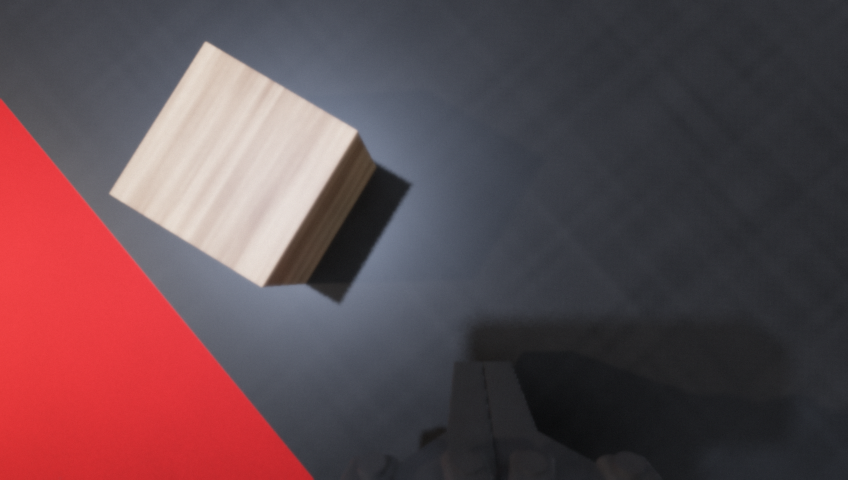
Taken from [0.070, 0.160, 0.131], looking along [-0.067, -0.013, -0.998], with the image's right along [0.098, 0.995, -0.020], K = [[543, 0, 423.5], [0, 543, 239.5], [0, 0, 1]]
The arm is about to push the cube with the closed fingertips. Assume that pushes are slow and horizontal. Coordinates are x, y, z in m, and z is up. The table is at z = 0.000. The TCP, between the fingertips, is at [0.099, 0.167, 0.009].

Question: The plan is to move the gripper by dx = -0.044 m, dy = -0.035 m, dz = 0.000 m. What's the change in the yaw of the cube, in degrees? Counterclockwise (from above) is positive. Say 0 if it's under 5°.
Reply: 0
